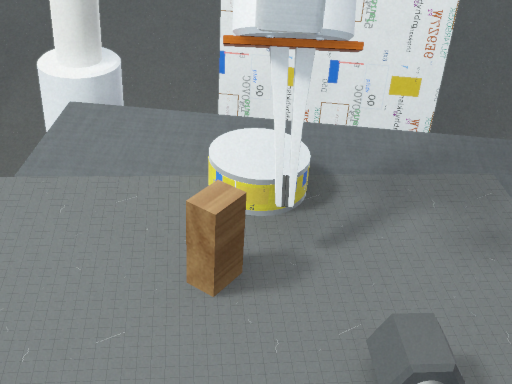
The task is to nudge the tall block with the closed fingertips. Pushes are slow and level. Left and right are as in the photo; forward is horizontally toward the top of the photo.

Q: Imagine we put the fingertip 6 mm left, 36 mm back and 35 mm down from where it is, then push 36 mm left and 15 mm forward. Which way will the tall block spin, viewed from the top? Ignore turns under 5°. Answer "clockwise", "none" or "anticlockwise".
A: anticlockwise
